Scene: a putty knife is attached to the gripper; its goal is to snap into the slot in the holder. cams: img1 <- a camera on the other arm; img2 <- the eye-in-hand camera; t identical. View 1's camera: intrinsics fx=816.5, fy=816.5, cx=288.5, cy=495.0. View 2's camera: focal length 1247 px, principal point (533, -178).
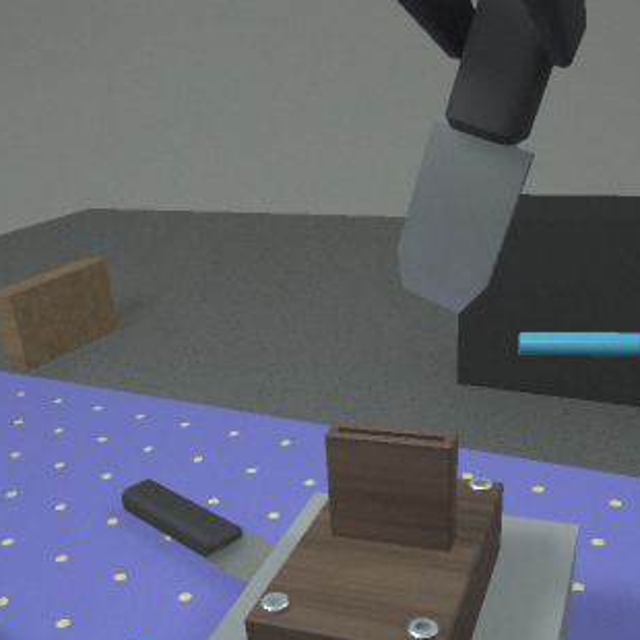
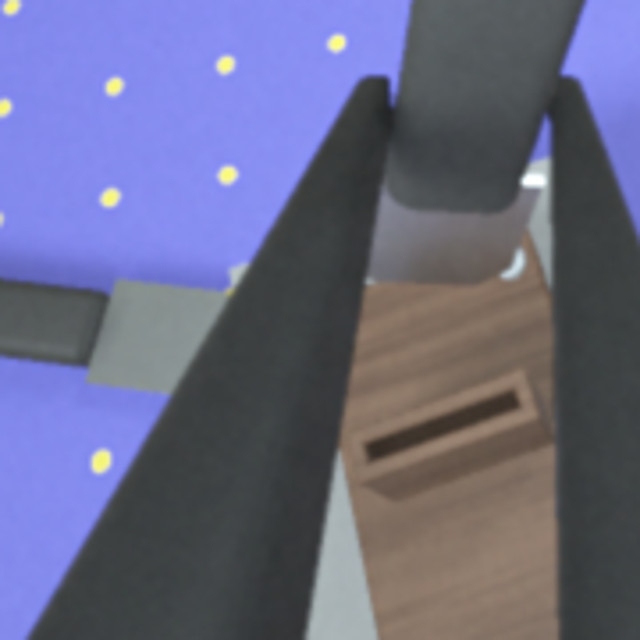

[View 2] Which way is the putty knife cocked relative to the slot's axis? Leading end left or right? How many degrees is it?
left, 15°

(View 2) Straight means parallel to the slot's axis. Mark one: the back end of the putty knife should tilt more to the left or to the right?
left

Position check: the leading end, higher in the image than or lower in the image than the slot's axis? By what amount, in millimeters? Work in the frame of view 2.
higher, 15.7 mm

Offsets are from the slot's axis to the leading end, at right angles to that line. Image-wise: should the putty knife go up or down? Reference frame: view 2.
Down

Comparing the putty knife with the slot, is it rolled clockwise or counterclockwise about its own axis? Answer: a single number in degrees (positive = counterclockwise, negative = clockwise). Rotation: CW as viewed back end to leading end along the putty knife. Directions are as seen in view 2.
-17

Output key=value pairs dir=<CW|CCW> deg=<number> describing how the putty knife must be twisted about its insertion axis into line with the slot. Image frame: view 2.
dir=CCW deg=17

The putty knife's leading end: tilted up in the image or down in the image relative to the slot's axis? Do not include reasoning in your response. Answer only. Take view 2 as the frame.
down

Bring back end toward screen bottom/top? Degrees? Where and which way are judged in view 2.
Toward screen bottom, 8°

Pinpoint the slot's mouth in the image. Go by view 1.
(390, 433)

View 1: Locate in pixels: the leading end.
(430, 300)

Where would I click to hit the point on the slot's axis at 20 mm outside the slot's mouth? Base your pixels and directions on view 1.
(388, 353)

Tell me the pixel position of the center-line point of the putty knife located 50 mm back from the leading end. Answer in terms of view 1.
(506, 64)

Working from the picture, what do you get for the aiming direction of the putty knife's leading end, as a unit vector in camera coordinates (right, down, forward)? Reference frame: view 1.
[-0.21, 0.82, 0.54]

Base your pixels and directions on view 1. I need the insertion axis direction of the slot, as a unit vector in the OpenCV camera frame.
[0.08, 0.87, 0.49]

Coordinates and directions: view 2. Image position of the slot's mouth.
(442, 424)

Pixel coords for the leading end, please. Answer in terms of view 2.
(425, 282)

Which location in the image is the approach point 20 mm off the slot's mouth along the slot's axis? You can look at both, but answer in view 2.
(419, 404)

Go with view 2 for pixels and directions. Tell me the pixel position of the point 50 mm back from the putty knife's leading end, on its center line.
(464, 125)

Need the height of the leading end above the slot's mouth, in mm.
28.2 mm

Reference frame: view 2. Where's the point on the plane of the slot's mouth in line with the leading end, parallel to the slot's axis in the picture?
(454, 323)

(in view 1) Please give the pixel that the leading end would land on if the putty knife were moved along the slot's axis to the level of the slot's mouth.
(430, 410)

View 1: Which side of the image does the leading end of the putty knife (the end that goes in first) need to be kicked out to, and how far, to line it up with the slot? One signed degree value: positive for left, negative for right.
-17°

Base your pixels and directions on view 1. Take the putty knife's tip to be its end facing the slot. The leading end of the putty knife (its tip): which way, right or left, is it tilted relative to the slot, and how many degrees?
Left, 17°
